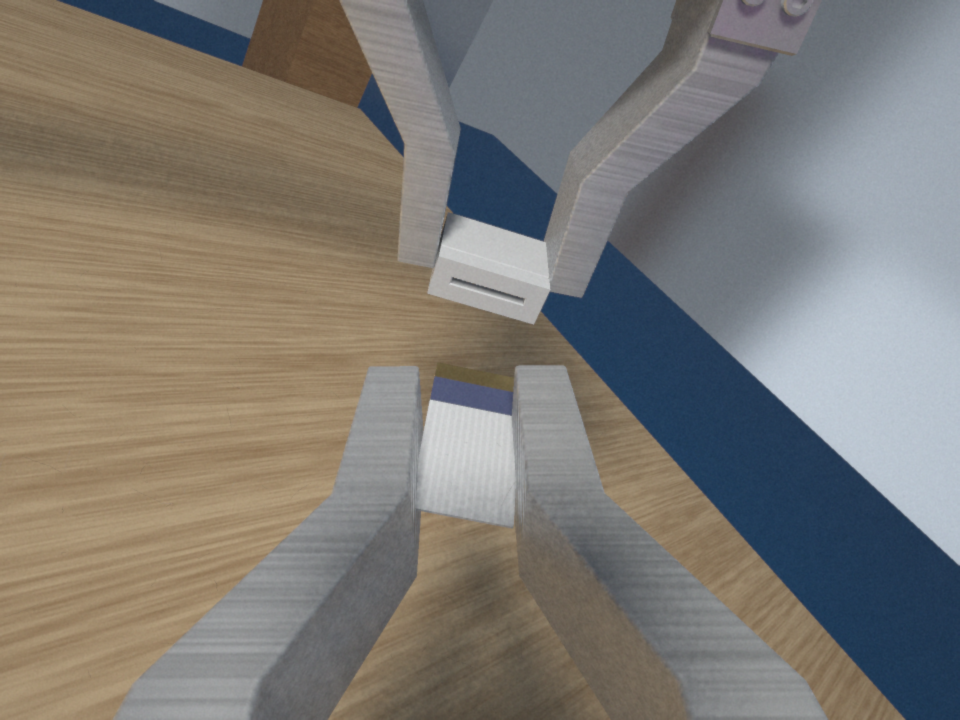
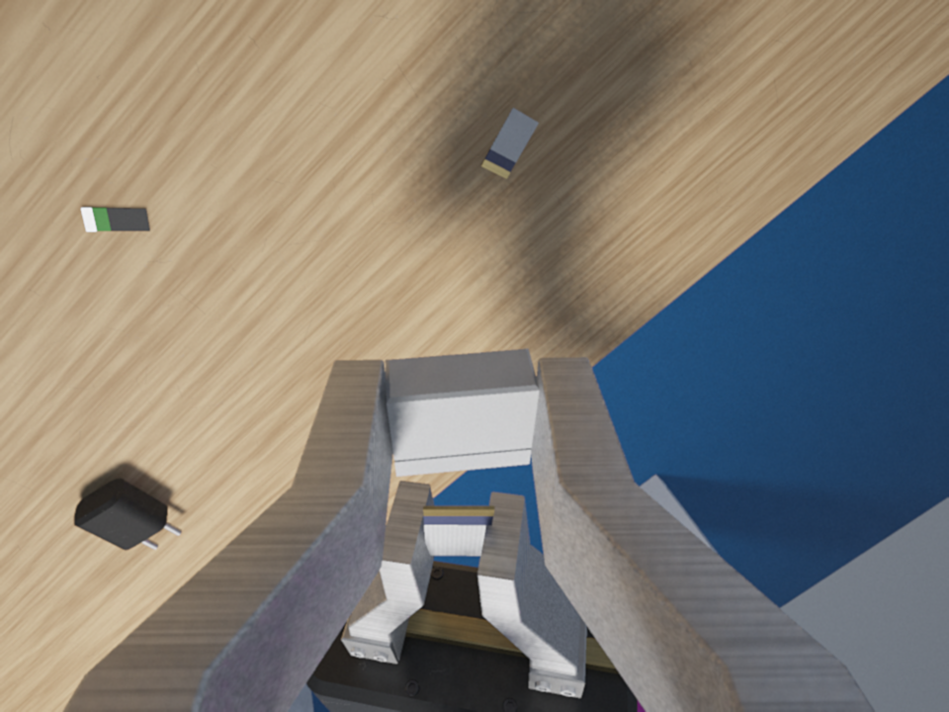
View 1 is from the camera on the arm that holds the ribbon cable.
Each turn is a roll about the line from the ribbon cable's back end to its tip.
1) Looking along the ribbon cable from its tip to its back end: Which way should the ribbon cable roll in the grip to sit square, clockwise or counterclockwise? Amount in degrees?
10 degrees clockwise
